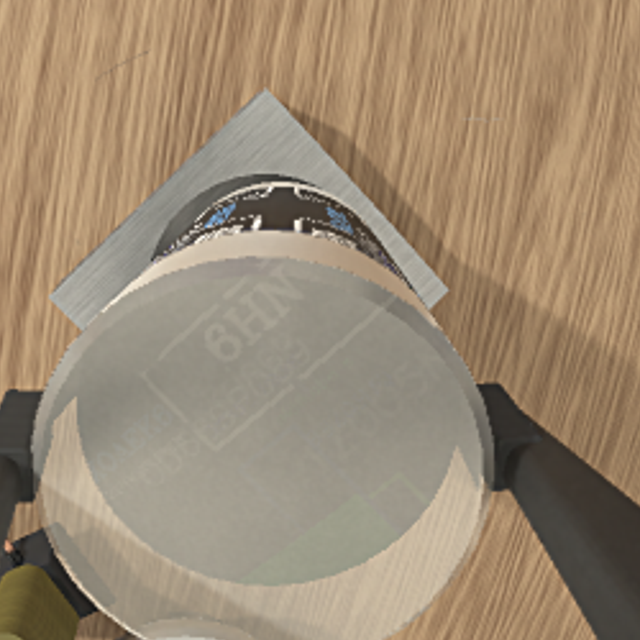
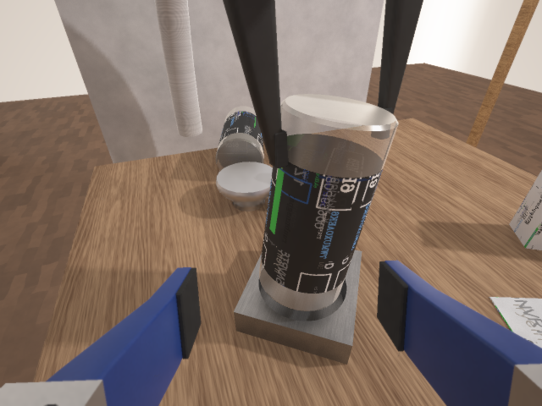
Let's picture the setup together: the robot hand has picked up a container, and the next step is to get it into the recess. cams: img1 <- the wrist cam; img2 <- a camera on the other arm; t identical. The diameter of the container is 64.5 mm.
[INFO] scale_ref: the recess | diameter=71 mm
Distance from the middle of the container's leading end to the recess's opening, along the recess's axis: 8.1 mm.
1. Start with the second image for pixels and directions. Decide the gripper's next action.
Swing the container's tail end 7° left and 5° to the near side, pivoting on its leading end. Shift the container 2.4 mm right and 3.8 mm to the far side. Then push it straight in.
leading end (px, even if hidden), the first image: (280, 289)
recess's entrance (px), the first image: (263, 289)
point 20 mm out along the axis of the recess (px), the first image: (270, 304)
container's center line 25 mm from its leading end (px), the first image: (278, 309)
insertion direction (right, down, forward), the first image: [0.00, -0.10, 0.99]
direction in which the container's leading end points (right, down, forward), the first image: [0.14, -0.10, 0.99]
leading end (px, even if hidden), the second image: (299, 278)
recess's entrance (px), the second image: (302, 281)
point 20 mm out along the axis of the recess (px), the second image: (303, 264)
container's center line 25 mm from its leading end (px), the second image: (304, 254)
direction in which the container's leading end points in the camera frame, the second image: [-0.11, 0.84, 0.53]
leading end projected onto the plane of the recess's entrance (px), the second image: (298, 285)
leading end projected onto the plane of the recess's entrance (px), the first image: (277, 284)
